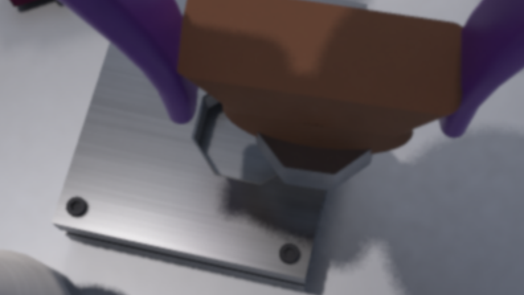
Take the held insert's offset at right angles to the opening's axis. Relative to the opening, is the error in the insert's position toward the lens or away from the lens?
Toward the lens
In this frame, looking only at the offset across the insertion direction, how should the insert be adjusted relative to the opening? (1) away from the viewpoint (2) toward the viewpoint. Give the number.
1
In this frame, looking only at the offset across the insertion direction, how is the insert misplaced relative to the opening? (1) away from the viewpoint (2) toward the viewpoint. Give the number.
2
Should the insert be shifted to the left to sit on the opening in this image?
Yes
